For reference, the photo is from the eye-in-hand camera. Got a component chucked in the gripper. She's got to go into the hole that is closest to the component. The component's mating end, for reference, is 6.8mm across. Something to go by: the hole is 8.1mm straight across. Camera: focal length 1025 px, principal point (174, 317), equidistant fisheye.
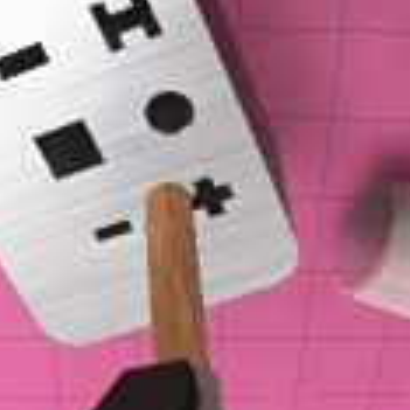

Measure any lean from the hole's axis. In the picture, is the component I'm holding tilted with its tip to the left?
Yes
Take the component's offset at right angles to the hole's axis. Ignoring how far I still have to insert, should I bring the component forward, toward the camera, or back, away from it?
I should bring it back.
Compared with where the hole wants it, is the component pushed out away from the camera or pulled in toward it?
Pulled in
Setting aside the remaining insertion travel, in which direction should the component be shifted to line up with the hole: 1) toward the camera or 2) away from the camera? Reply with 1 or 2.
2
